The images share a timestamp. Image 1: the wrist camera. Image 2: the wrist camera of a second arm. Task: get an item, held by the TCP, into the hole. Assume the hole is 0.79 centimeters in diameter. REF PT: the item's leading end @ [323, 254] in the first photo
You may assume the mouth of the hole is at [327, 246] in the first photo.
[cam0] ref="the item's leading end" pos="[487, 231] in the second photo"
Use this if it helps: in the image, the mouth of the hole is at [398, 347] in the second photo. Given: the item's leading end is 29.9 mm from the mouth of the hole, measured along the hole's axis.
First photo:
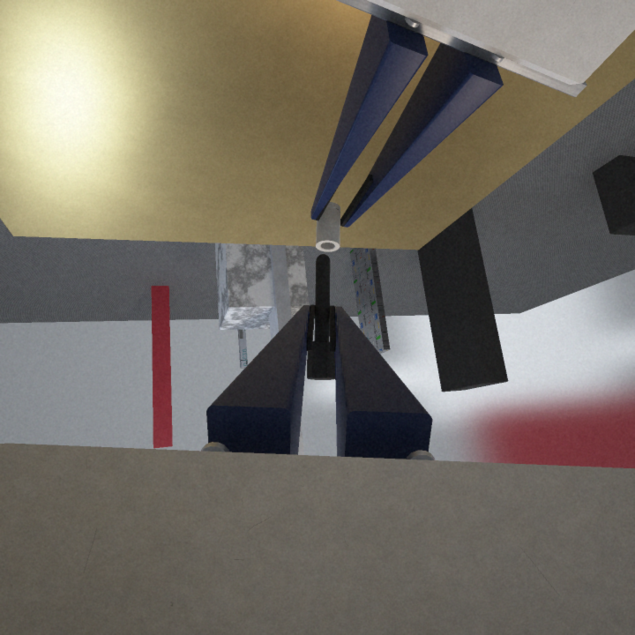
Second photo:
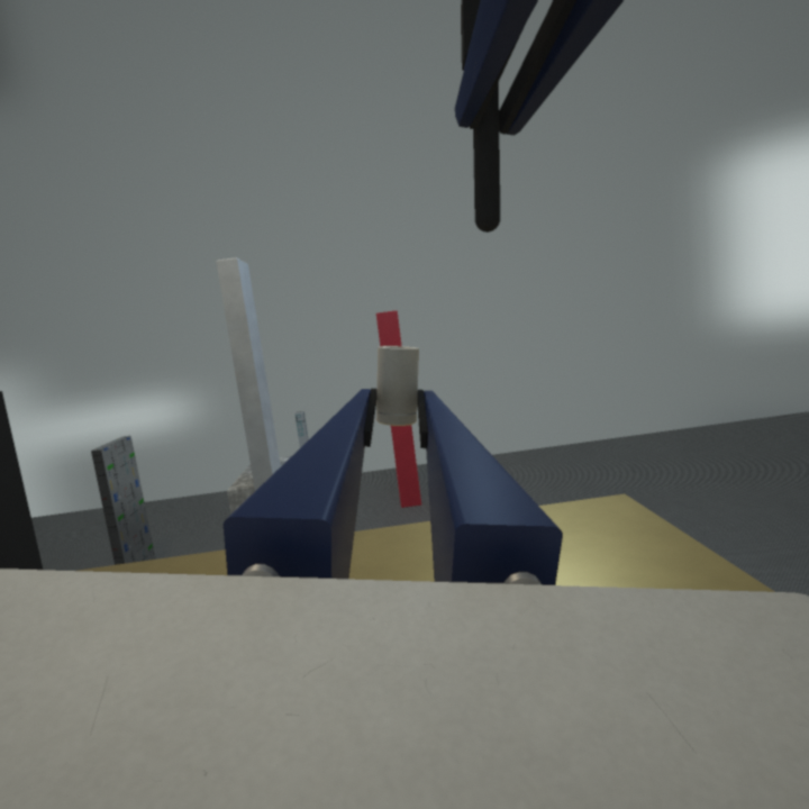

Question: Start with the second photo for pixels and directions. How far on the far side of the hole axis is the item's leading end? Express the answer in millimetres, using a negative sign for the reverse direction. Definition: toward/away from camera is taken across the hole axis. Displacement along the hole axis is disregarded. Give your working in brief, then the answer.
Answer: The second photo: leading end at [487, 231], hole at [398, 347]
The first photo: leading end at [323, 254], hole at [327, 246]
Let g be the gap along the axis, d the offset away from the second photo's camera, and s the offset to the right in the second photo
s ≈ 22.5 mm
In the second photo it looks 27.0 mm out along the axis: 1.0 g + 0.06 d = 27.0
In the first photo it looks -1.8 mm across the axis (right is positive): -0.42 d - 0.91 s = -1.8
Solving: g = 29.7 mm, d = -44.5 mm
=> -44.5

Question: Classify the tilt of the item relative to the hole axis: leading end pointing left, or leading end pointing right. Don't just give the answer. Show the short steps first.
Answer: Leading end at [487, 231]
20 mm back along its center line: [486, 142]
If it were straight, that would be at [492, 139]
The difference has a component of 5.7 px left
At about 4.47 px/mm, that's 5.7 / 4.47 = 1.3 mm
Its tail end leans asin(1.3 / 20) = 4° that way, so its leading end points right
=> right

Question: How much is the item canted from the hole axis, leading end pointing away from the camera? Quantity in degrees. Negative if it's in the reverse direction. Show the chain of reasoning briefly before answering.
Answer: If it were straight, the item would be seen about 98° from end-on
It's seen about 103° from end-on
Its tail end leans 103 - 98 = 5° away from the camera, so its leading end points toward the camera
=> -5

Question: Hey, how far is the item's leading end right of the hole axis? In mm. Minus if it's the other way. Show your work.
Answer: Leading end at [487, 231], hole at [398, 347]
Gap along the axis ≈ 29.9 mm
Pushed straight in, it lands at [480, 362]
Its miss has a component of 81.1 px right
Scale that way ≈ 3.61 px/mm
Offset = 81.1 / 3.61 = 22.5 mm
=> +22.5
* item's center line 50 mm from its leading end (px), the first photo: [321, 375]
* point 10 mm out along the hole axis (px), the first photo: [327, 263]
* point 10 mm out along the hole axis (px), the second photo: [399, 315]
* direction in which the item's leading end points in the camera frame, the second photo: [0.03, 1.00, 0.06]
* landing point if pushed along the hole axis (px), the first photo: [325, 192]

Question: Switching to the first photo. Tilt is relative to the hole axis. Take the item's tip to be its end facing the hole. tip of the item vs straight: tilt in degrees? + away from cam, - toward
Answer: -7°

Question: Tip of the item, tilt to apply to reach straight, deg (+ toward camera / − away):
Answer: -7°

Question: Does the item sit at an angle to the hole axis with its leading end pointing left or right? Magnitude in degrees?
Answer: left, 1 degree
